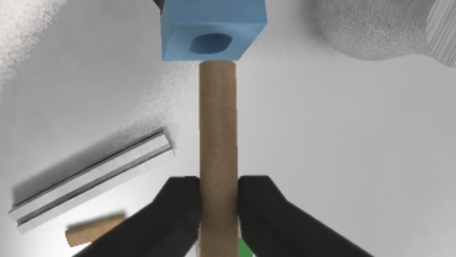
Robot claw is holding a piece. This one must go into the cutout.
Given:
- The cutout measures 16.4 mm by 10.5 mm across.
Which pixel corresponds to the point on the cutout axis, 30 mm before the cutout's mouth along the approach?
(218, 154)
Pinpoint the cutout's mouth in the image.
(210, 44)
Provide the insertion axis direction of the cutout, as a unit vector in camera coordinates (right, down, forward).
[-0.07, -1.00, 0.02]
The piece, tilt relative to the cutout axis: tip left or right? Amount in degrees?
3° right
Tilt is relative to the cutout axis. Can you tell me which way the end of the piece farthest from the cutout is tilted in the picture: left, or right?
Left
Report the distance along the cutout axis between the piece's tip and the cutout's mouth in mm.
8.3 mm
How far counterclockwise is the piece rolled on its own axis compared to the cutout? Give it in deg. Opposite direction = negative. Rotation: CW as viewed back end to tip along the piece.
14
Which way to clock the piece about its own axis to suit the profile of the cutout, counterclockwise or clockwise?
Clockwise
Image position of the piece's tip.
(217, 68)
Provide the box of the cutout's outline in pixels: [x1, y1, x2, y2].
[189, 33, 232, 54]
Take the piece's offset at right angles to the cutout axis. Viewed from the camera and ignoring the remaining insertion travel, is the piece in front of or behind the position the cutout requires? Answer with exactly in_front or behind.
in_front
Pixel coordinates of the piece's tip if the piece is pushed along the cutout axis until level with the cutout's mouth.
(215, 38)
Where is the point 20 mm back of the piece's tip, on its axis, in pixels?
(218, 145)
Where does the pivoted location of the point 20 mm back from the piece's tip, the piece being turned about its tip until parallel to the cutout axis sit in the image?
(223, 145)
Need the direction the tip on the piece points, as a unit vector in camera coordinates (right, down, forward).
[-0.01, -1.00, 0.02]
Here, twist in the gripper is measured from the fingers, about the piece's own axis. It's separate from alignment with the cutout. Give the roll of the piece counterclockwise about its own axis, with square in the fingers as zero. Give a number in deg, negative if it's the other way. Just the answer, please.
2
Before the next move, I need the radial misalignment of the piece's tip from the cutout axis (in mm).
4.7
